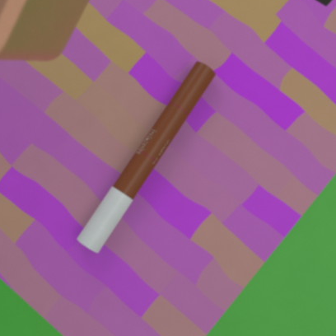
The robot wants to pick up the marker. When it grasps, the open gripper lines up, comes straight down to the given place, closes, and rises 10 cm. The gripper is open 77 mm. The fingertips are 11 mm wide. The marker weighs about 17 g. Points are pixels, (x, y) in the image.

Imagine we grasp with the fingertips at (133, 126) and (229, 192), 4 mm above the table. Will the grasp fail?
No.
